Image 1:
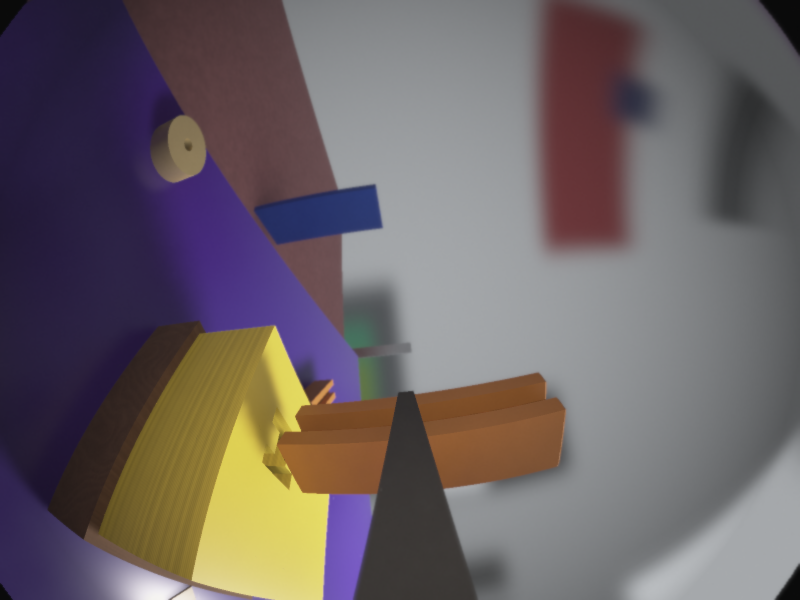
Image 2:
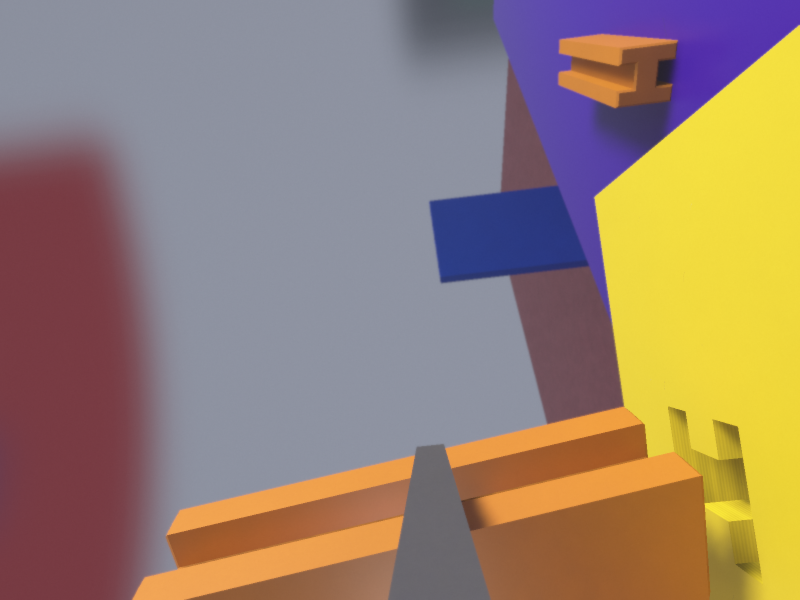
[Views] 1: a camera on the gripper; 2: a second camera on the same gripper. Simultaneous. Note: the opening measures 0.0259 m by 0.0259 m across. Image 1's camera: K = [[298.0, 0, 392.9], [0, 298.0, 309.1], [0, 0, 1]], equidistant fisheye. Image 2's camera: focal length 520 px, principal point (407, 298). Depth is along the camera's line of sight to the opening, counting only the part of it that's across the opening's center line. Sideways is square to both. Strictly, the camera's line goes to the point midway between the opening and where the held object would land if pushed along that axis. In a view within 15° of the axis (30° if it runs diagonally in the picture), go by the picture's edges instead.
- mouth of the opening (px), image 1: (282, 449)
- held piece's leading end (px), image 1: (299, 448)
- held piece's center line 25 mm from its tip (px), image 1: (359, 447)
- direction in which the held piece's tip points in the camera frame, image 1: [-0.98, 0.17, 0.14]
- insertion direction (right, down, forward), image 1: [-0.99, 0.11, 0.03]
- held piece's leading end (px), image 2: (667, 493)
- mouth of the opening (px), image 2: (708, 483)
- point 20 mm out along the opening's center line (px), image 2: (604, 493)
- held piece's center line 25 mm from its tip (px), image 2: (541, 524)
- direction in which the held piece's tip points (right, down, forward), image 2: [0.98, -0.22, 0.04]
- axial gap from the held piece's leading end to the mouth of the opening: 8.1 mm
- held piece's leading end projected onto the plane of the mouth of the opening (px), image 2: (709, 489)
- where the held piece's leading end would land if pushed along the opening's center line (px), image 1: (281, 448)
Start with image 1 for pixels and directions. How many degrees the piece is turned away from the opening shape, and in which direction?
19.1° clockwise
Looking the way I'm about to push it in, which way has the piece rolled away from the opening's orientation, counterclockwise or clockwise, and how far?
Clockwise, 19.1°.
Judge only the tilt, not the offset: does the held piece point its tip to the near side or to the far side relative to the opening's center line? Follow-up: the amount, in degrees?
7.1° to the far side
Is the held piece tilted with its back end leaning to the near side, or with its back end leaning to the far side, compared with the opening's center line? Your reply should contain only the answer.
near side
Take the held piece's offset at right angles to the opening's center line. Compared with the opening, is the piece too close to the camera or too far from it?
Too close
